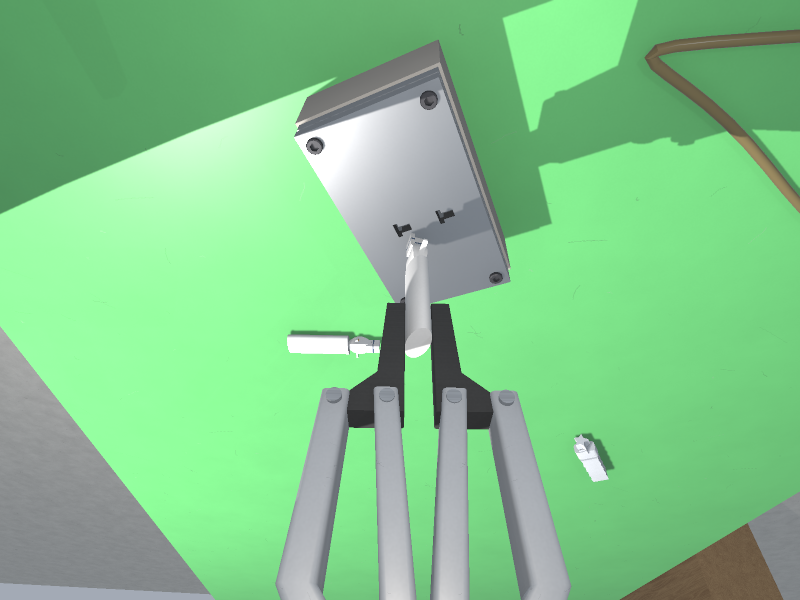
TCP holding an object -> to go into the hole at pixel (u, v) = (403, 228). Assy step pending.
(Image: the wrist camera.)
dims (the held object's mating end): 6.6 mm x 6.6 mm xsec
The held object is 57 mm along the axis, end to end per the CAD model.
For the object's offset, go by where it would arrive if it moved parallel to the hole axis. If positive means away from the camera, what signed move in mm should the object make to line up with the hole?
-5 mm
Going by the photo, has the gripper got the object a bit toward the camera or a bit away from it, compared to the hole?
A bit away from the camera, 5 mm.
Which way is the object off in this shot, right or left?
It's off to the right.
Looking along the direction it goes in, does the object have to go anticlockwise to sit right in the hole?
Yes
